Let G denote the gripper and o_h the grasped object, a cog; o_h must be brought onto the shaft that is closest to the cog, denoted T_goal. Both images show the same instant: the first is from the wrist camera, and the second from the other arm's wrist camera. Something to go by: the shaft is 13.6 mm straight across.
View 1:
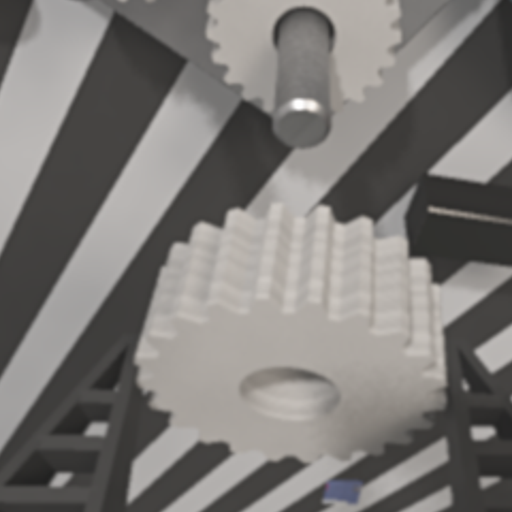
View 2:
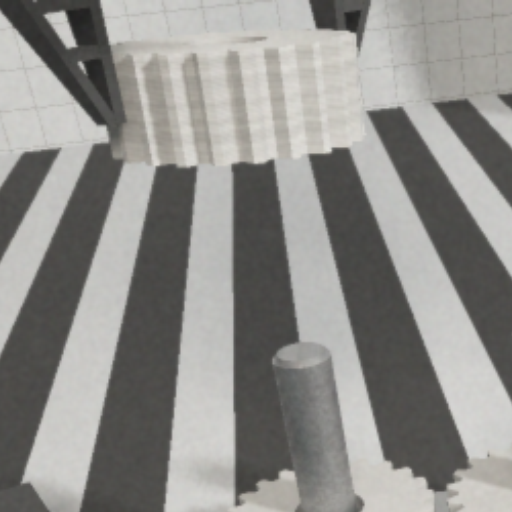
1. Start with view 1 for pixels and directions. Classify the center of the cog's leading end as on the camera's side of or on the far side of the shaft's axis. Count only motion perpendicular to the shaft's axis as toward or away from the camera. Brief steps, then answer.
View 1: leading end at [299, 304], shaft at [302, 128]
View 2: leading end at [240, 143], shaft at [300, 351]
Let g be the gap along the axis, d the offset away from view 1's camera, and s the offset to the right in view 1
s ≈ 0.3 mm
In view 1 it looks 33.0 mm out along the axis: 0.58 g + 0.81 d = 33.0
In view 2 it looks 44.5 mm out along the axis: 0.93 g + 0.31 d - 0.19 s = 44.5
Solving: g = 45.1 mm, d = 8.5 mm
Final answer: far side

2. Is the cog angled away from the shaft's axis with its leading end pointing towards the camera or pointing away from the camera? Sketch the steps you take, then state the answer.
If it were straight, the cog would be seen about 51° from end-on
It's seen about 52° from end-on
Its back end leans 52 - 51 = 1° away from the camera, so its leading end points towards the camera
Final answer: towards
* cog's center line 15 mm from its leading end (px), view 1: [292, 371]
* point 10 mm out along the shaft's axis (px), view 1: [301, 155]
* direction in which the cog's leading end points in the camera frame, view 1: [0.07, -0.74, 0.67]
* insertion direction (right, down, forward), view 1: [-0.01, -0.73, 0.69]
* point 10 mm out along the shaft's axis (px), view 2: [292, 309]
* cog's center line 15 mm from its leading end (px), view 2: [228, 66]
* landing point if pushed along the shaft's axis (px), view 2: [279, 343]
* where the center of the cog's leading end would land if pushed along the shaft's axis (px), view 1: [302, 157]

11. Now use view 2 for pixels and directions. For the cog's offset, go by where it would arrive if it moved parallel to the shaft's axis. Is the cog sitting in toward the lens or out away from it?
out
